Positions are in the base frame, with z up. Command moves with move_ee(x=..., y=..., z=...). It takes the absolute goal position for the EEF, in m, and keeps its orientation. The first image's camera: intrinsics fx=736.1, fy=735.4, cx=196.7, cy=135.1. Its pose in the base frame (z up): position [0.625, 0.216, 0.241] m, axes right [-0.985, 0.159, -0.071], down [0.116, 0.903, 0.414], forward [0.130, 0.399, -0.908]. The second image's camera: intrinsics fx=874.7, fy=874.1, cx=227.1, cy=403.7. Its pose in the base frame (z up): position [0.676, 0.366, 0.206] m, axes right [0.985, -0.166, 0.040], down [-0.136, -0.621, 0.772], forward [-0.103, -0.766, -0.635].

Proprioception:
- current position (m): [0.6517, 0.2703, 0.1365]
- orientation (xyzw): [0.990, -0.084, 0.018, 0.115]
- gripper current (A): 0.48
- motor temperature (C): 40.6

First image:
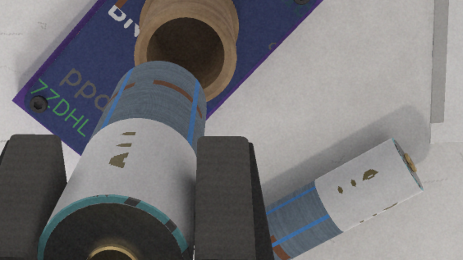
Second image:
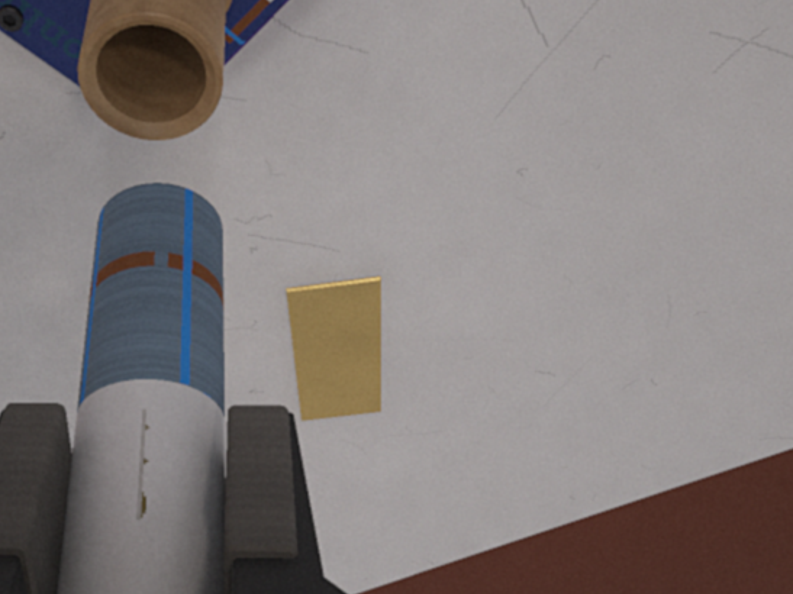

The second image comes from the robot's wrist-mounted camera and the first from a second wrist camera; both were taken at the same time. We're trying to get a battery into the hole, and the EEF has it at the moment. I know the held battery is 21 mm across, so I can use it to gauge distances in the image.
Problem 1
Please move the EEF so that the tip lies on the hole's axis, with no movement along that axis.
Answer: move_ee(x=0.6473, y=0.2711, z=0.1363)
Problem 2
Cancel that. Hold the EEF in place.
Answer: move_ee(x=0.6517, y=0.2703, z=0.1365)
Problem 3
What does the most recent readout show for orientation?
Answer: [0.990, -0.084, 0.018, 0.115]
